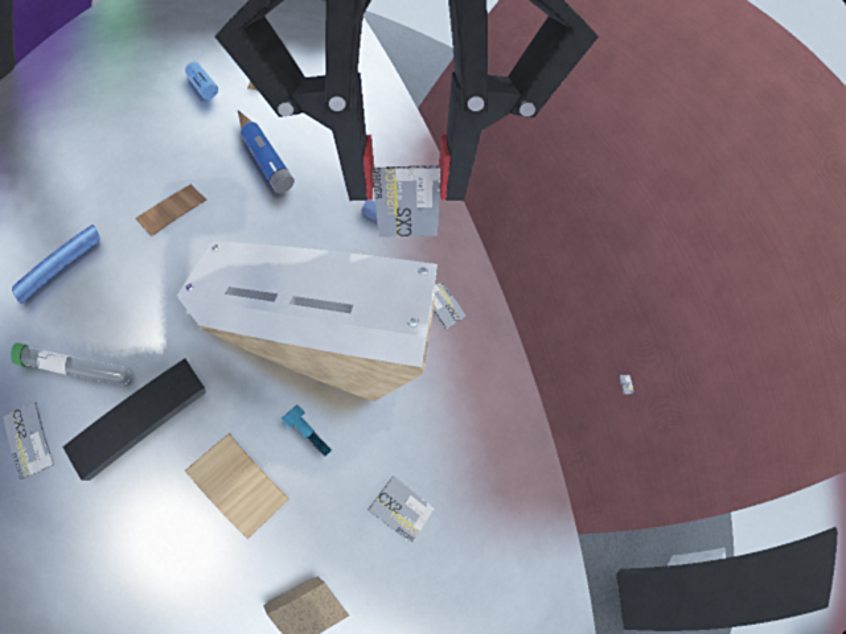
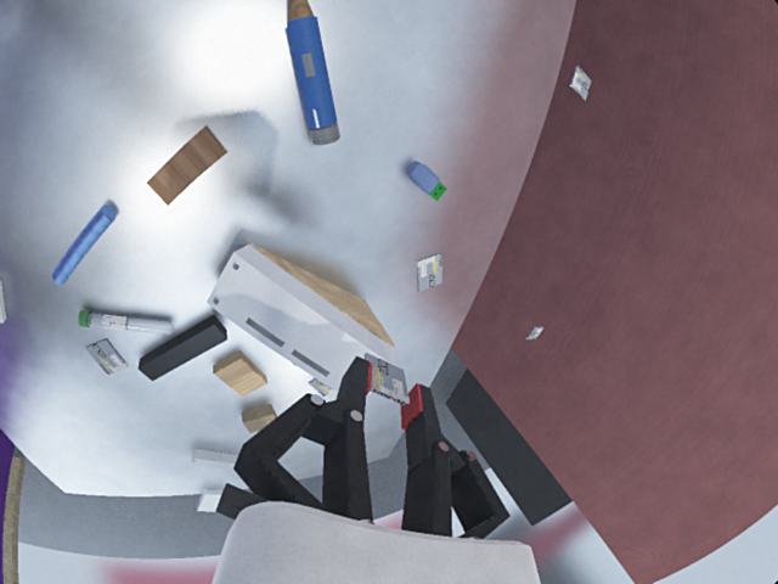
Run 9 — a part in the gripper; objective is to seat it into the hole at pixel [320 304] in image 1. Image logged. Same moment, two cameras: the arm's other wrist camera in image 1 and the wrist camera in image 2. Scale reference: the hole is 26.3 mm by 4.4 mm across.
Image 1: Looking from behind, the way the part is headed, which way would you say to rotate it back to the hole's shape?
Clockwise.
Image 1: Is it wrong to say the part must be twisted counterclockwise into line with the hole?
Yes
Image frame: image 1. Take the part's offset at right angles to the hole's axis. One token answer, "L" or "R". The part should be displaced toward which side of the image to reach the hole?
L
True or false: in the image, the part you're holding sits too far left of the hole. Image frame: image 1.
False
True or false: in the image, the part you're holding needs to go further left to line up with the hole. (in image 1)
True
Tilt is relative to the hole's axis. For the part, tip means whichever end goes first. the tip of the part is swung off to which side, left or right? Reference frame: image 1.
right
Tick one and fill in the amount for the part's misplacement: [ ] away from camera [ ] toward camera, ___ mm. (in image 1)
Away from camera, 21.8 mm
